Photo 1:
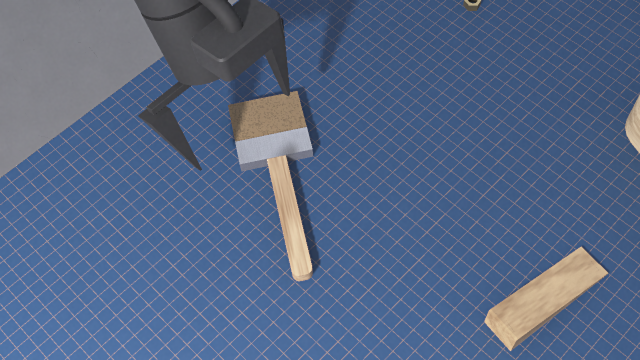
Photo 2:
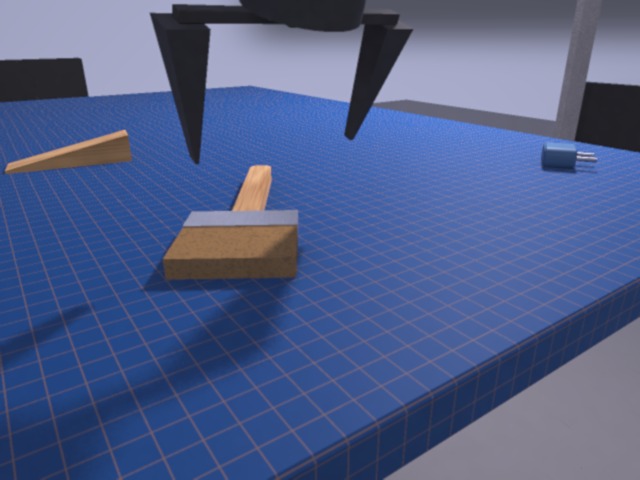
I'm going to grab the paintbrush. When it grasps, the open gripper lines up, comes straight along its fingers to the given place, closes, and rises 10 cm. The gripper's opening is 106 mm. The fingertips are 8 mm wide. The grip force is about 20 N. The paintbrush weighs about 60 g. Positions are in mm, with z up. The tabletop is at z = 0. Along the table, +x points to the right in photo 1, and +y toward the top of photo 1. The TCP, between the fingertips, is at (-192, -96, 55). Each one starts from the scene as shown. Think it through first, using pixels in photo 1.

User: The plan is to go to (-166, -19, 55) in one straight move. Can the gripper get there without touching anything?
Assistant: Path of the gripper's tip: (244, 130) to (275, 61)
Height above the table: 55 mm to 55 mm
Nothing is in the way.
Answer: Yes.

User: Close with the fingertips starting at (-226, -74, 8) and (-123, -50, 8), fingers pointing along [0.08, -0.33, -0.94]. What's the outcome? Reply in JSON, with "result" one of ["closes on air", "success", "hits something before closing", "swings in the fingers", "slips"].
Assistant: Open fingertips: (215, 140) and (322, 117)
Their height above the table: 8 mm
Way in: clear.
The fingers overlap it by 6 mm from their tips.
Width at the pads: 69 mm
Once gripped, the pads press on it head-on.
Weight: about 60 g
Center of mass: (276, 158)
The pads can hold that.
Answer: {"result": "success"}

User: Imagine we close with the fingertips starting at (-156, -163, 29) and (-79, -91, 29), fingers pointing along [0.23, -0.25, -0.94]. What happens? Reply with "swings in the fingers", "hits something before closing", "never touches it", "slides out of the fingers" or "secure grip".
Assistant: Open fingertips: (284, 210) and (370, 139)
Their height above the table: 29 mm
Way in: clear.
Between the pads: nothing. They close 17 mm short of it.
Answer: never touches it

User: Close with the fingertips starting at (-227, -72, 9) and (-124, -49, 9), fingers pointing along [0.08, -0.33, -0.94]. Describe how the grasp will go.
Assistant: Open fingertips: (214, 138) and (322, 115)
Their height above the table: 9 mm
Way in: clear.
The fingers overlap it by 5 mm from their tips.
Width at the pads: 69 mm
Once gripped, the pads press on it head-on.
Weight: about 60 g
Center of mass: (276, 158)
The pads can hold that.
Answer: It's held firmly, and lifts cleanly.

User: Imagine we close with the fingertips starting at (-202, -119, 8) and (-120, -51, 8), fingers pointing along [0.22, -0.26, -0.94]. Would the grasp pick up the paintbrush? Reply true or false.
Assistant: Open fingertips: (238, 180) and (325, 118)
Their height above the table: 8 mm
Way in: clear.
The fingers overlap it by 7 mm from their tips.
Width at the pads: 66 mm
Once gripped, the pads press on it about 15° from head-on.
Weight: about 60 g
Center of mass: (276, 158)
The pads can hold that.
Answer: true
